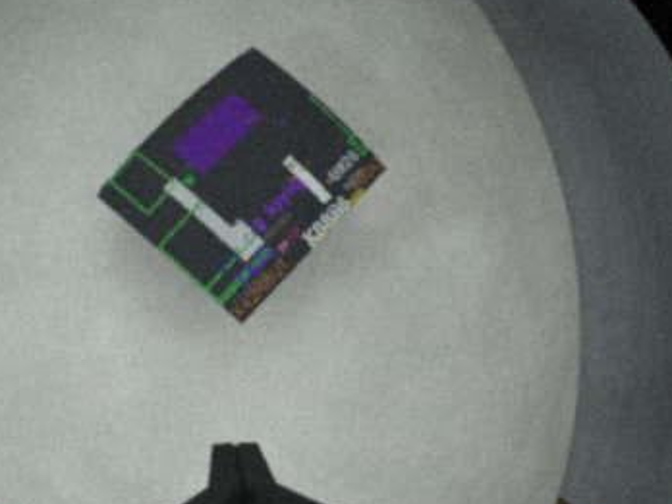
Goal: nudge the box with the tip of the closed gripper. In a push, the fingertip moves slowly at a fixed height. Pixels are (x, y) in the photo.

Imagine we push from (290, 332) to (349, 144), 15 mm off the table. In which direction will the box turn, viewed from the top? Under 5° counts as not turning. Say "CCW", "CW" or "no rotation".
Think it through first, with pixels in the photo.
In the photo, it goes mostly up.
The center of mass is at (242, 182).
The push's line passes right of the center of mass.
Pushing up, right of the center of mass, turns it counterclockwise.
Answer: CCW
